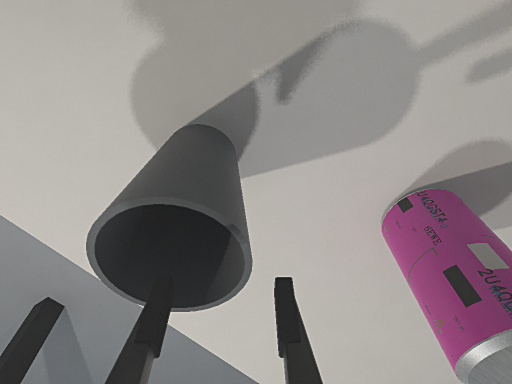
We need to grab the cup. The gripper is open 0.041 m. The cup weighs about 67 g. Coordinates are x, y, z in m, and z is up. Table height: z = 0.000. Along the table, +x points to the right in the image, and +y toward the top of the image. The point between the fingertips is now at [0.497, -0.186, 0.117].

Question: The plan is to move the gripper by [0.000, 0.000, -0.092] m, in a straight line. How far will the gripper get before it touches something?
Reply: All the way

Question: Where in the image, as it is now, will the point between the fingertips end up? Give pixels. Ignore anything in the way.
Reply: [234, 170]
